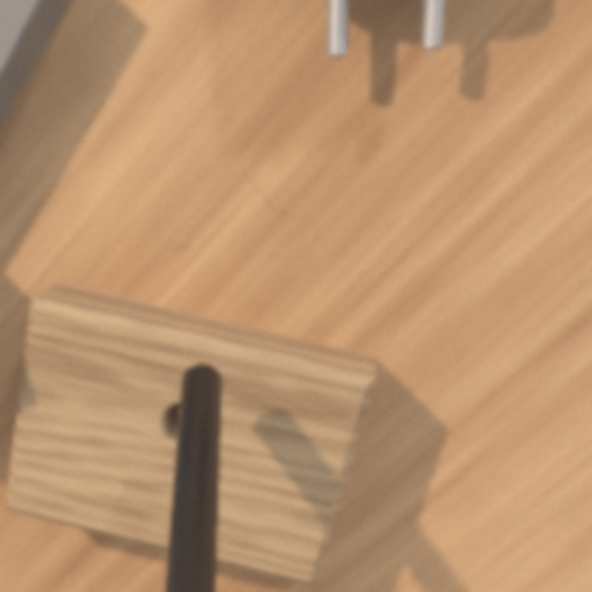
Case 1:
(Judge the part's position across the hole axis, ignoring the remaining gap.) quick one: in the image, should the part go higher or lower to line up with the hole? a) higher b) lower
b

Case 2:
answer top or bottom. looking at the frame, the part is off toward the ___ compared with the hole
top

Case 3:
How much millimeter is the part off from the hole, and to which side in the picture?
6 mm to the right

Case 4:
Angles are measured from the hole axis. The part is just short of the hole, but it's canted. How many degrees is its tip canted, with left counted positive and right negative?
+5°

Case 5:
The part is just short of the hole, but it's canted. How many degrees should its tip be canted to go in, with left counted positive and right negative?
-5°

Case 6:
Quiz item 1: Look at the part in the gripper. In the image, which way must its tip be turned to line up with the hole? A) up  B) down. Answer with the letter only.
B

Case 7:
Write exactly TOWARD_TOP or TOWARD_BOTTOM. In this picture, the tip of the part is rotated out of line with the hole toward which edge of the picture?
TOWARD_TOP

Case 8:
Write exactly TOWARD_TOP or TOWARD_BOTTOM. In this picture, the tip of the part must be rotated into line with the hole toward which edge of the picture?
TOWARD_BOTTOM
